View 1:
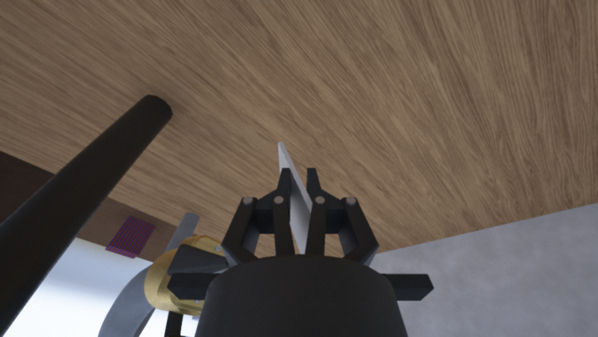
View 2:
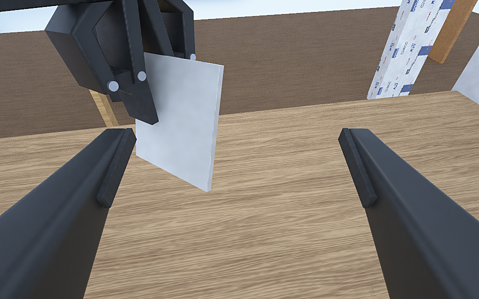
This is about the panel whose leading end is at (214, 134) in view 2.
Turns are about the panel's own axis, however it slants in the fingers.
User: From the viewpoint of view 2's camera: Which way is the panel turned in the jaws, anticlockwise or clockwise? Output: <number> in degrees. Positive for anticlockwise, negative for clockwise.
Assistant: -18
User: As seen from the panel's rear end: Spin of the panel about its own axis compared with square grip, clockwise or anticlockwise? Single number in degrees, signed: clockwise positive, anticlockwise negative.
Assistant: -18
